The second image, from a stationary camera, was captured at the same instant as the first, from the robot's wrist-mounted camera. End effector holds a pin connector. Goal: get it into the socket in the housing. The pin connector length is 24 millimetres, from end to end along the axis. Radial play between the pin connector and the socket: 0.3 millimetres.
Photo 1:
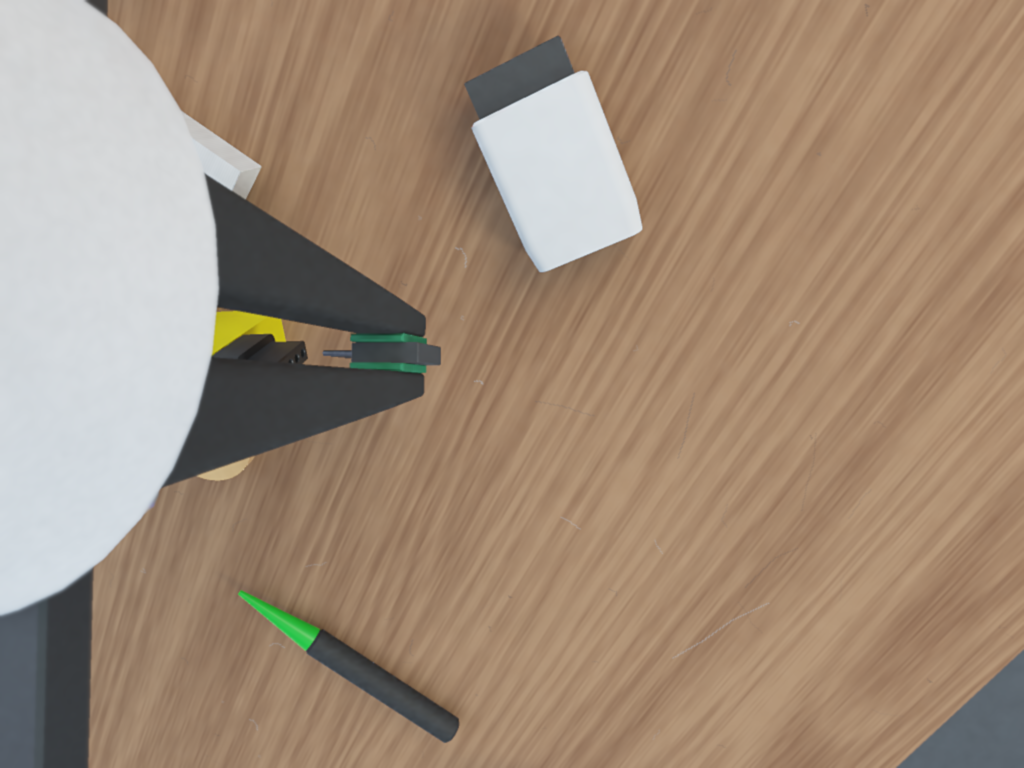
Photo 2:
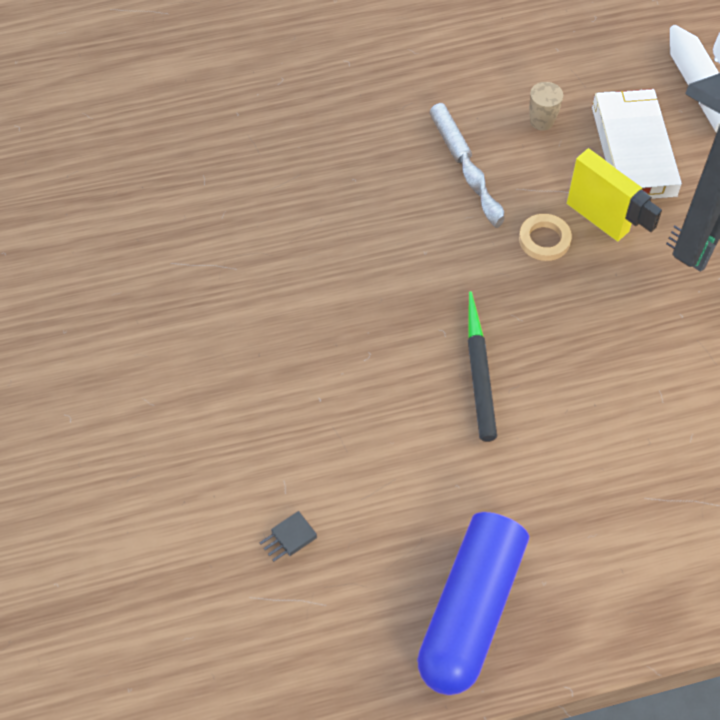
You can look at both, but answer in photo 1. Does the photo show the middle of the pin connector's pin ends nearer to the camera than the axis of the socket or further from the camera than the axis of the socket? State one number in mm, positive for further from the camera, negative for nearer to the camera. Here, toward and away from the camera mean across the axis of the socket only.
2.5

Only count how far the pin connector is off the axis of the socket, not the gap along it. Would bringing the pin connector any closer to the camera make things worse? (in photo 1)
No

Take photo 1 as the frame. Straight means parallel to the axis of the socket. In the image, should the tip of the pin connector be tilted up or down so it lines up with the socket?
down

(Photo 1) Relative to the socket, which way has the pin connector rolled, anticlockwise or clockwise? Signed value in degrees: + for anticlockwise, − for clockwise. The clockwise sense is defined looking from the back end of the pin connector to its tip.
-24

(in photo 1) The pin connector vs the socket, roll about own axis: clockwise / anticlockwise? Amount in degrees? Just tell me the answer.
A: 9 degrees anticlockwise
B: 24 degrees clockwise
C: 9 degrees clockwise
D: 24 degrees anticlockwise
B

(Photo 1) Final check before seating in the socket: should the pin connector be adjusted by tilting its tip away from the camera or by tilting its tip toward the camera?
It should be adjusted by tilting its tip 5° toward the camera.

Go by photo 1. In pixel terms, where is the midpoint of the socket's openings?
[294, 361]

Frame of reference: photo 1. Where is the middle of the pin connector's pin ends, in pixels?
[335, 354]

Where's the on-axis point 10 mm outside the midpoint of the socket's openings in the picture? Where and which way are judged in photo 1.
[334, 359]

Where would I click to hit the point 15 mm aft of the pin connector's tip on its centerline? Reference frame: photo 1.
[394, 354]

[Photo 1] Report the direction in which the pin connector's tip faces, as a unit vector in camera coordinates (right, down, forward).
[-0.97, -0.01, 0.24]

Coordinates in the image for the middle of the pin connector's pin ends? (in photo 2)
[670, 234]

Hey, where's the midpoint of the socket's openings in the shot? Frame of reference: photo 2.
[656, 221]

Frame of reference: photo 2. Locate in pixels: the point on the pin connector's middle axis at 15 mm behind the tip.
[694, 249]

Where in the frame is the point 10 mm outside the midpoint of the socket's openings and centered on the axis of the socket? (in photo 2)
[672, 232]

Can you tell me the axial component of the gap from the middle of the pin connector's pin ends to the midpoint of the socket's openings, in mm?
9.2

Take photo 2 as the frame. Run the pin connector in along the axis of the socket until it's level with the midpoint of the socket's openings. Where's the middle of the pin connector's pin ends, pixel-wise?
[656, 224]

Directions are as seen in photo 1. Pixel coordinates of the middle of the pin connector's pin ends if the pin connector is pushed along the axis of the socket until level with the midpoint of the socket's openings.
[298, 355]

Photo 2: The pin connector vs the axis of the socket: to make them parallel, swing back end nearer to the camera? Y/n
no

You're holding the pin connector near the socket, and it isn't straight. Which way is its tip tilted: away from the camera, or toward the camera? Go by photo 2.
away
